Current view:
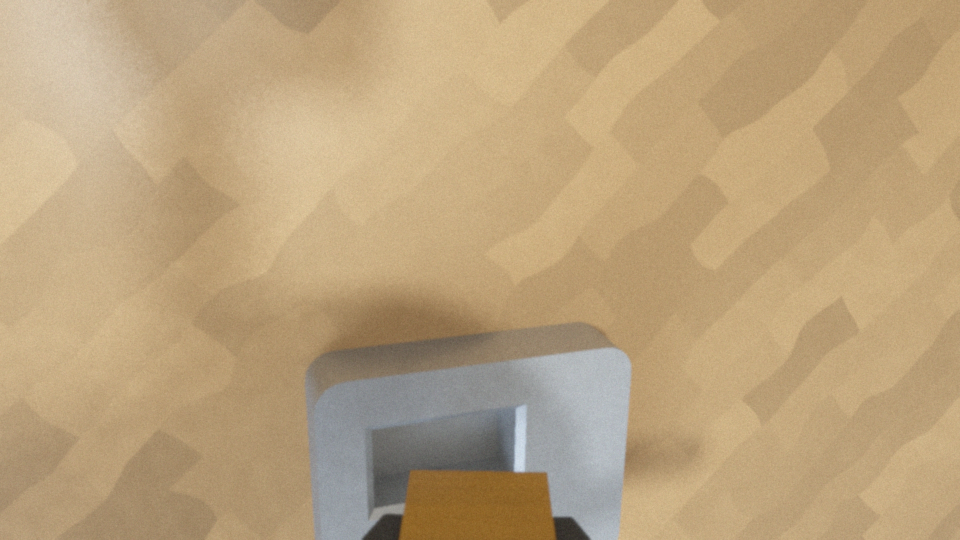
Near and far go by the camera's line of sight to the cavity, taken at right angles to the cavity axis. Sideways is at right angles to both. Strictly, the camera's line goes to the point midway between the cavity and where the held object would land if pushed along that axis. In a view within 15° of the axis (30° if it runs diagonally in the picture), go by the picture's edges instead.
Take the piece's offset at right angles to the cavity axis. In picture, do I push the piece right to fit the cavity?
No
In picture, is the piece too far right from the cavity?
Yes
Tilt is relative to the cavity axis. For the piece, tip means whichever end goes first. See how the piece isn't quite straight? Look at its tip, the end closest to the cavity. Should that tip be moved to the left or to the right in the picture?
Left
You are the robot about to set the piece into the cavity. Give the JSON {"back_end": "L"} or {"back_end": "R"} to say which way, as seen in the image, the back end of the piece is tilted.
{"back_end": "L"}
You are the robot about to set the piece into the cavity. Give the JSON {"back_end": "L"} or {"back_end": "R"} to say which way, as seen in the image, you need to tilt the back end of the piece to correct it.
{"back_end": "R"}
